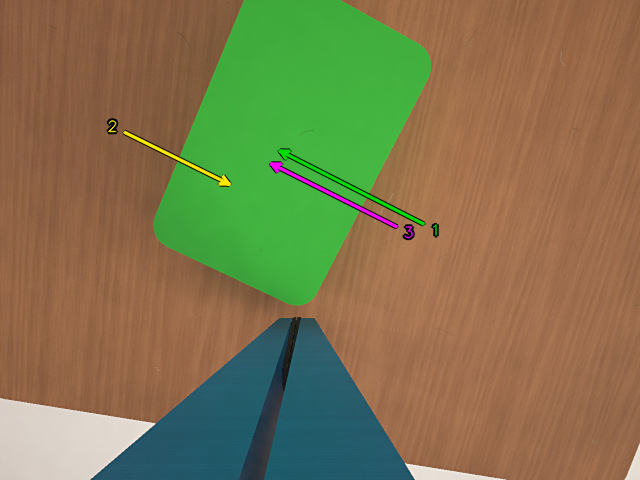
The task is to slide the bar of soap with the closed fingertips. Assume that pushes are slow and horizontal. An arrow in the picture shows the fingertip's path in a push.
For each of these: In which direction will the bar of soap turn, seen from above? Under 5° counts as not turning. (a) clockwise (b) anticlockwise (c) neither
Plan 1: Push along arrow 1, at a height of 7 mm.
c
